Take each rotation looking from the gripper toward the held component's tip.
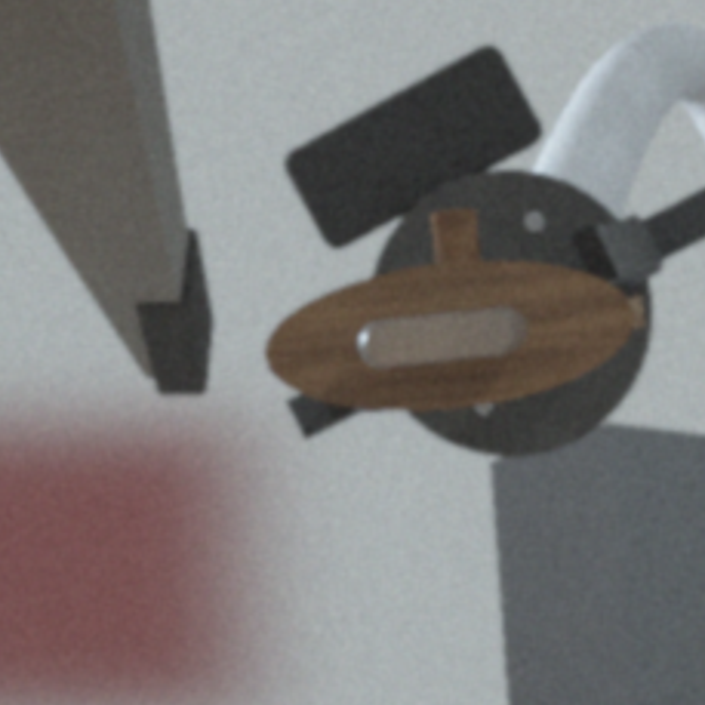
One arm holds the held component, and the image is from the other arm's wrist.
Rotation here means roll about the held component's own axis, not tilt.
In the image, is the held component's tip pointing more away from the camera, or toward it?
toward

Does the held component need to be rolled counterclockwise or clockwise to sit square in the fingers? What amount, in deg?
clockwise, 20 degrees

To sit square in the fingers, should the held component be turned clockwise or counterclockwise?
clockwise
